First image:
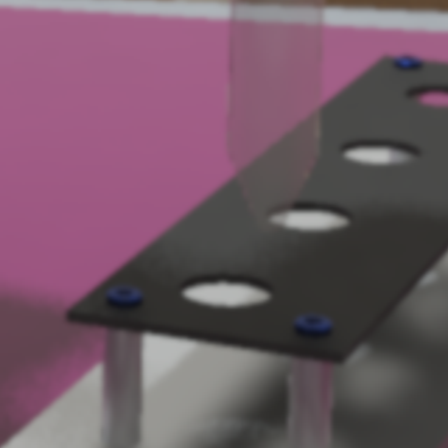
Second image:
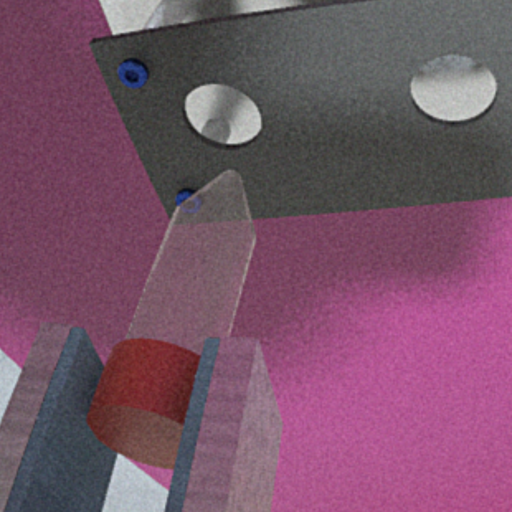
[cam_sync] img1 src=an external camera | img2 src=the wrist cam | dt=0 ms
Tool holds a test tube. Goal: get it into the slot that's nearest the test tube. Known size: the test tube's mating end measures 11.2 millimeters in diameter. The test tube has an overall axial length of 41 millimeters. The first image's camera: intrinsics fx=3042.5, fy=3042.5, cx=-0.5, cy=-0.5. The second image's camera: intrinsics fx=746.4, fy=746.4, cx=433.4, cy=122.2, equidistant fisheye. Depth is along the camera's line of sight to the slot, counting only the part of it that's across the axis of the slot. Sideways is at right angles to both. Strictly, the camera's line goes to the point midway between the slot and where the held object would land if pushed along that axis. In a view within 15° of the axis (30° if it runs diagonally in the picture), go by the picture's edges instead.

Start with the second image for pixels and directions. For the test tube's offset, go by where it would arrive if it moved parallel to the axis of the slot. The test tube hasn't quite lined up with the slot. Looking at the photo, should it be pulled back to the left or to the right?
It should be pulled back to the left.
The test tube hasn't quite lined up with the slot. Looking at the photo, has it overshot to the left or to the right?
It has overshot to the right.
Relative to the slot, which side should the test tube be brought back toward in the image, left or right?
Left
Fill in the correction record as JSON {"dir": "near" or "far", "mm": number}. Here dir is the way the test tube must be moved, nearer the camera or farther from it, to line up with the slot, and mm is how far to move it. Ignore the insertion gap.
{"dir": "near", "mm": 2.8}
